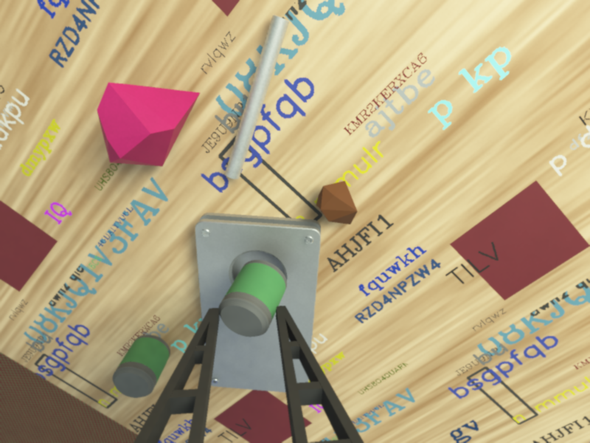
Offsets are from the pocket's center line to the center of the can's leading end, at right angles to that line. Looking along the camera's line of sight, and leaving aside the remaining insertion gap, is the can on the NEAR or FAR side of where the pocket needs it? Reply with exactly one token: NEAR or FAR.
NEAR
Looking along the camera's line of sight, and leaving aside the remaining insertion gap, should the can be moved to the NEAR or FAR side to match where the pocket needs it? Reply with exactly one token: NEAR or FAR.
FAR
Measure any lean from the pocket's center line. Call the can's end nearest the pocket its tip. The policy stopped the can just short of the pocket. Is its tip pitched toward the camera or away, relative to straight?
Its tip is pitched toward the camera.
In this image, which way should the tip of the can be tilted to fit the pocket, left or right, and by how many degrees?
Left, 10.8 degrees
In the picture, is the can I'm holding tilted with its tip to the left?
No
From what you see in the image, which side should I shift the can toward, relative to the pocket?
The left
